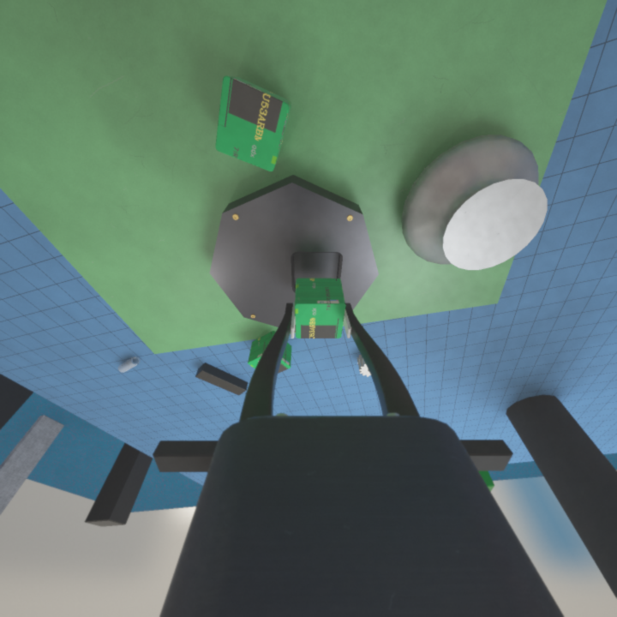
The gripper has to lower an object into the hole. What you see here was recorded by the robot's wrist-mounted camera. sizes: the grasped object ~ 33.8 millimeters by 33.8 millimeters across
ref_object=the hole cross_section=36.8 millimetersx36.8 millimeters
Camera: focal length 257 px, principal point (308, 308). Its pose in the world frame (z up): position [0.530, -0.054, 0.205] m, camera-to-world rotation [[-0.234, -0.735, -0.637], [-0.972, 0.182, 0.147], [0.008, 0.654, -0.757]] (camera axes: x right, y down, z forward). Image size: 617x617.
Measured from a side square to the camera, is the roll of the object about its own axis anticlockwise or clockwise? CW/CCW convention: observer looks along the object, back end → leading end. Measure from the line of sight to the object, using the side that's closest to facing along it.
Clockwise

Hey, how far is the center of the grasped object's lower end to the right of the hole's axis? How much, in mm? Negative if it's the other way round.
+0.2

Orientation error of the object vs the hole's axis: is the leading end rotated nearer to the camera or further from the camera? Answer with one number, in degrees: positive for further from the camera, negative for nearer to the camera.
0

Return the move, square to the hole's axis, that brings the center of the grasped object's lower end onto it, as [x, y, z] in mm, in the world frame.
[8.0, -1.1, 0.0]

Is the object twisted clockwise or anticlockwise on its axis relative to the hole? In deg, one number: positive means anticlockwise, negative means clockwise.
0

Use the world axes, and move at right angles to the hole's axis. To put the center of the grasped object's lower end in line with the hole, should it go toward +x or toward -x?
+x

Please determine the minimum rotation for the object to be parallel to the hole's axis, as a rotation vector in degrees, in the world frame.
[0, 0, 0]

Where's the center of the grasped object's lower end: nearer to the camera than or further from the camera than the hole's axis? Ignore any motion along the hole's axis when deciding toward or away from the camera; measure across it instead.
Further

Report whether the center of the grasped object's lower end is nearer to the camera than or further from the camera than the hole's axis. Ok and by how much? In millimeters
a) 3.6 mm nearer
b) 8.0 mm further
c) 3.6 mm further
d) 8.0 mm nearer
b
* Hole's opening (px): (316, 274)
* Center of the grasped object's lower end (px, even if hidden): (317, 295)
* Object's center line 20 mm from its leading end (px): (318, 312)
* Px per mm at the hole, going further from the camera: 1.0
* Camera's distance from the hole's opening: 21.3 cm
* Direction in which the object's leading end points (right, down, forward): [-0.01, -0.65, 0.76]
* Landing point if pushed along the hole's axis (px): (317, 282)
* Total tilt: 0°
